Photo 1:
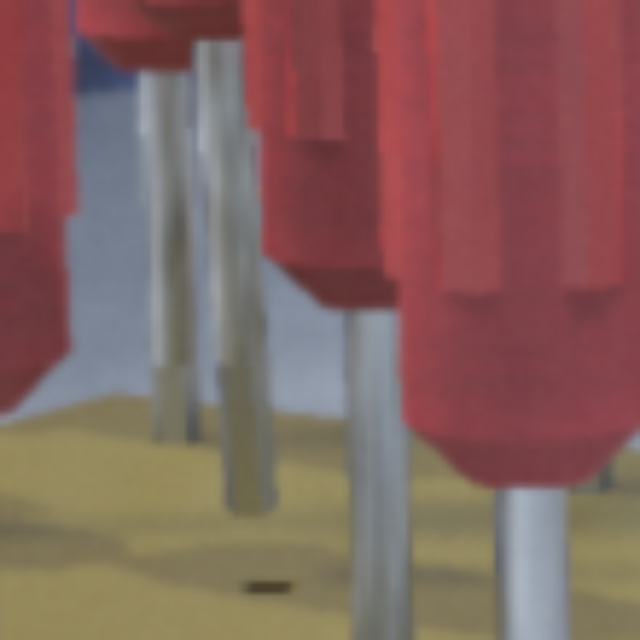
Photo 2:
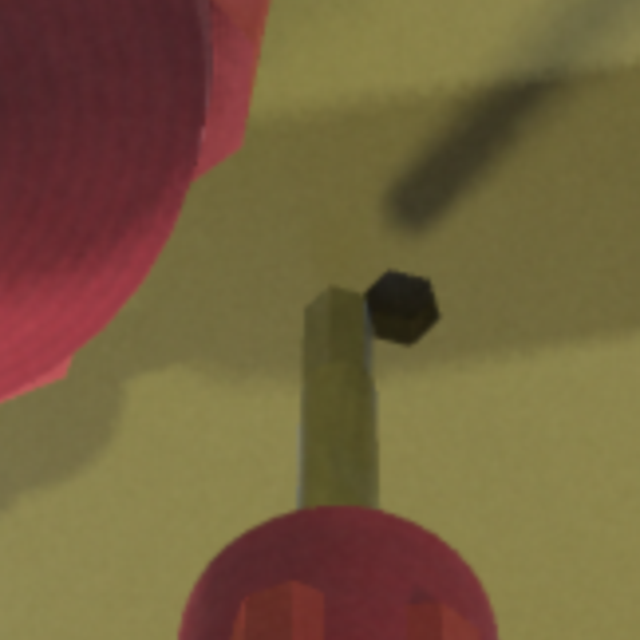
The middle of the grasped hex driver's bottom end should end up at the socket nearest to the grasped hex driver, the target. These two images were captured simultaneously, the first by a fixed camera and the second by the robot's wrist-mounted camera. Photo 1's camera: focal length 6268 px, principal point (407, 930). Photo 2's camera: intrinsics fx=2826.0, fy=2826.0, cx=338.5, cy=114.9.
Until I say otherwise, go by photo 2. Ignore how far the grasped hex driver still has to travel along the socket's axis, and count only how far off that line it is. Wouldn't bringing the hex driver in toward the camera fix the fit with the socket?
No

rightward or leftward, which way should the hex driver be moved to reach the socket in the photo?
rightward

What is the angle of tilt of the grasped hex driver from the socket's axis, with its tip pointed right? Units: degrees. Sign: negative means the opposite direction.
-1.1

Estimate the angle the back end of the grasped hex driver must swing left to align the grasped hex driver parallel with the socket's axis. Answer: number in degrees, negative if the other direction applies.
+1.1

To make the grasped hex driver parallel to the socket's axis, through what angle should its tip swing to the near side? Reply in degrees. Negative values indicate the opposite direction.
-3.2

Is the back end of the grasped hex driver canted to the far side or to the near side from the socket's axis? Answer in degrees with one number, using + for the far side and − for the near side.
+3.2
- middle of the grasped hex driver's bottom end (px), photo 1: (252, 510)
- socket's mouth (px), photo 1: (270, 587)
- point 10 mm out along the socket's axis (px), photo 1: (264, 434)
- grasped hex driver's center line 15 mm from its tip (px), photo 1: (236, 282)
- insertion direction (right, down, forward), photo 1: [0.03, 0.96, 0.27]
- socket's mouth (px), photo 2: (400, 308)
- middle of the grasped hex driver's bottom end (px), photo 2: (338, 315)
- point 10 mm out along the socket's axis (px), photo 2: (400, 375)
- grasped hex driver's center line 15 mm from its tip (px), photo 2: (338, 442)
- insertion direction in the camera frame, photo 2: [0.02, -0.25, 0.97]
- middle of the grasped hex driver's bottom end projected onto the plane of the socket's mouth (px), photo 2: (340, 287)
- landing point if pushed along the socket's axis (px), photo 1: (254, 577)

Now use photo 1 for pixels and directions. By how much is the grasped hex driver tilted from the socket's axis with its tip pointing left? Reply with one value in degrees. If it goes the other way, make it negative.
-1.9

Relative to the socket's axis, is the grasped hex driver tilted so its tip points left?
no
